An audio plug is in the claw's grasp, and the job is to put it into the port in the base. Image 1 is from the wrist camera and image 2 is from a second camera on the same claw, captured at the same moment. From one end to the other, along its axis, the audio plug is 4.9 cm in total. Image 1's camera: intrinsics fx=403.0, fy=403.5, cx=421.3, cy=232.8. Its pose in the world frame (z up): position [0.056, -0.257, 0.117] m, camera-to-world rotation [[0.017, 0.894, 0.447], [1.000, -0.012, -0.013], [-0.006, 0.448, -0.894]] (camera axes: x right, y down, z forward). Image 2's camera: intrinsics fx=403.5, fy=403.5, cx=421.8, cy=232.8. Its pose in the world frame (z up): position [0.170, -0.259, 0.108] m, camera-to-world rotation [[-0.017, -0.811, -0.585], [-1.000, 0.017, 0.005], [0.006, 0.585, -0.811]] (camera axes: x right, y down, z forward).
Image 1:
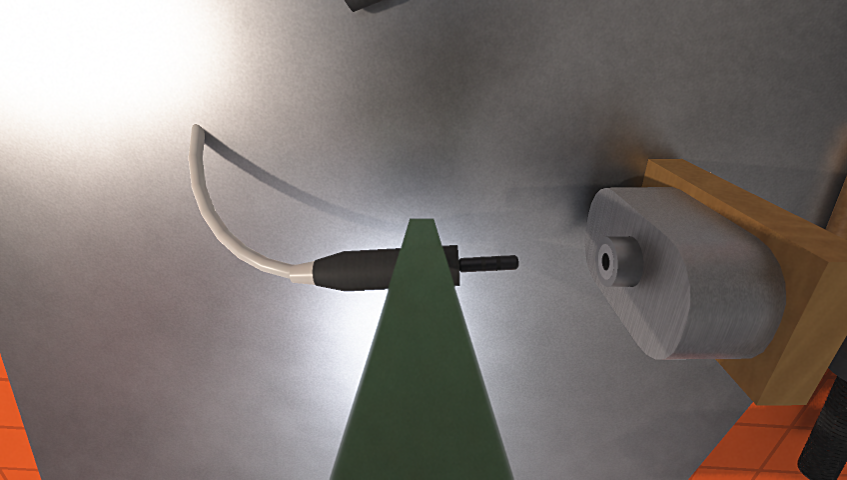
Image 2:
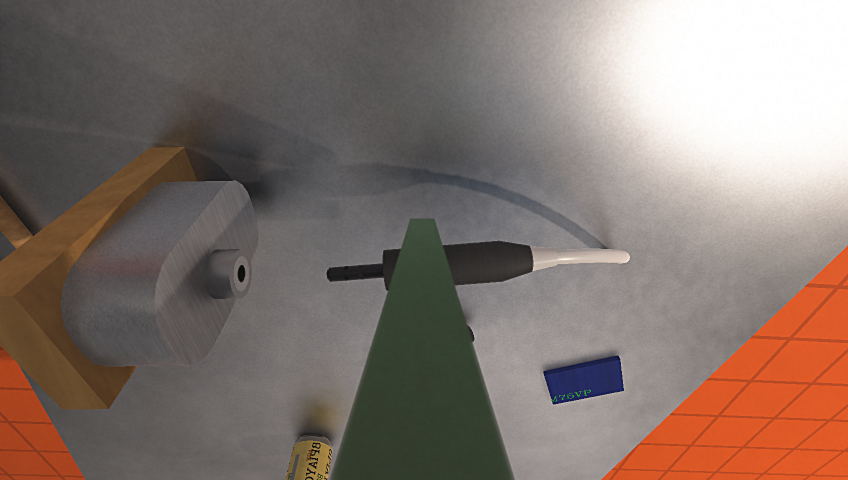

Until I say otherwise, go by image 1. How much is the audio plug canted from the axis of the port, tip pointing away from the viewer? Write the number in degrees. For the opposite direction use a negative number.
-3.0
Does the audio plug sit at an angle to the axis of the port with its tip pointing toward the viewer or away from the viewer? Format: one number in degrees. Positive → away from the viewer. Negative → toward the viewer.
-3.0
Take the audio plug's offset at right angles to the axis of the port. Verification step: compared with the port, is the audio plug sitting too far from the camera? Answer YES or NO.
NO
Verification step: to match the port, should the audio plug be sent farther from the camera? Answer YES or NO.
YES
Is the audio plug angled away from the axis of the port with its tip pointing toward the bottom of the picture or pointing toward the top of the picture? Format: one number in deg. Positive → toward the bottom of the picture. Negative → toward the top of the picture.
-2.4
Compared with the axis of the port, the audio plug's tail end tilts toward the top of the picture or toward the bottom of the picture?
Down
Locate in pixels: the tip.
(517, 262)
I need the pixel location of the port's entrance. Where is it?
(605, 261)
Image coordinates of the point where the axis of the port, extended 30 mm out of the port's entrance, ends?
(479, 263)
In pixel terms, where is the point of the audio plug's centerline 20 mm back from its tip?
(433, 266)
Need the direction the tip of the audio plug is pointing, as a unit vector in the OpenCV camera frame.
[1.00, -0.06, -0.06]
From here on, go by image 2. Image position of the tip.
(328, 274)
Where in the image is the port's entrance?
(241, 273)
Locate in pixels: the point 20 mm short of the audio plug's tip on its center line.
(410, 268)
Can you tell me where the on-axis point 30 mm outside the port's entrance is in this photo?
(364, 271)
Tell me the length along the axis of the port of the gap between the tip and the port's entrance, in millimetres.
21.1 mm
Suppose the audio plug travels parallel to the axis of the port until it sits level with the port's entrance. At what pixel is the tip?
(241, 276)
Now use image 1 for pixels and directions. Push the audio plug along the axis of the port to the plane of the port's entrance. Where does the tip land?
(607, 261)
